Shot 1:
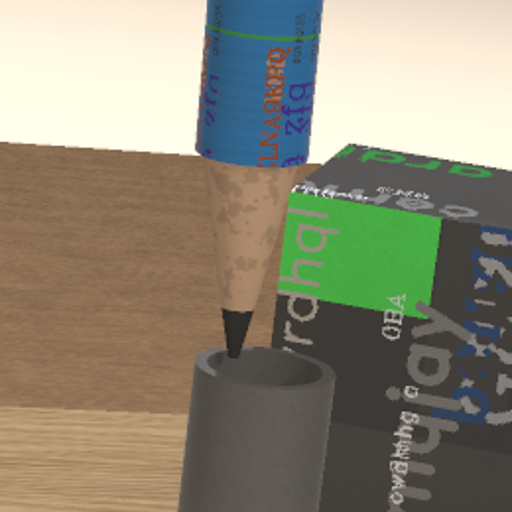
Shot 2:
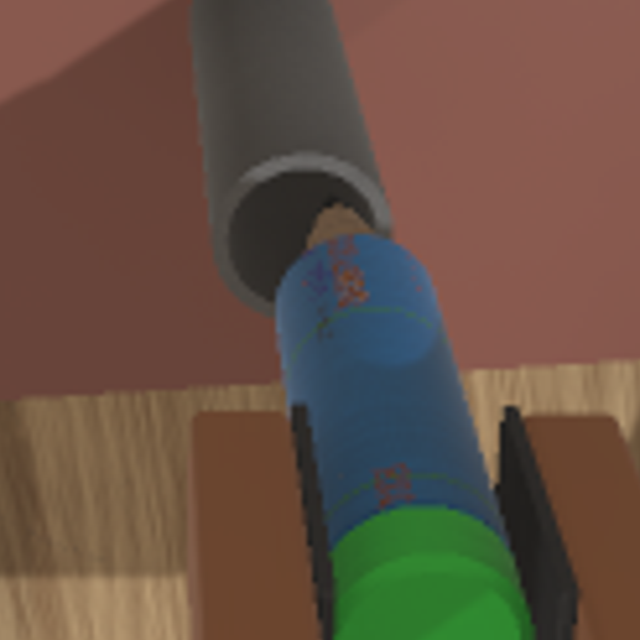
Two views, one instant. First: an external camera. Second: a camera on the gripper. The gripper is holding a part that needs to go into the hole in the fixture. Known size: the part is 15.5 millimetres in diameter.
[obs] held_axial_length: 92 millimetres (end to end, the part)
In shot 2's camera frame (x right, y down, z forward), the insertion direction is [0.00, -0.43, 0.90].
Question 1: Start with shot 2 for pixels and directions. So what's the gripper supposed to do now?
Move the part 3.8 mm left and 3.6 mm away from the camera. Then slide it straight in.
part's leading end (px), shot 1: (233, 356)
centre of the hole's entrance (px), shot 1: (265, 367)
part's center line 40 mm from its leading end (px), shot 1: (258, 74)
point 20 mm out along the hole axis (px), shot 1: (282, 227)
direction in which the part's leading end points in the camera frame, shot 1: [-0.09, 0.95, 0.31]
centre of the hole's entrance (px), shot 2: (303, 239)
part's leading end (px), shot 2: (332, 202)
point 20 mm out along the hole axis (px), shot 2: (317, 318)
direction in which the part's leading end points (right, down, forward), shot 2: [0.01, -0.41, 0.91]
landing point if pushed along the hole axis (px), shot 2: (331, 201)
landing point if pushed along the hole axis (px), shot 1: (233, 357)
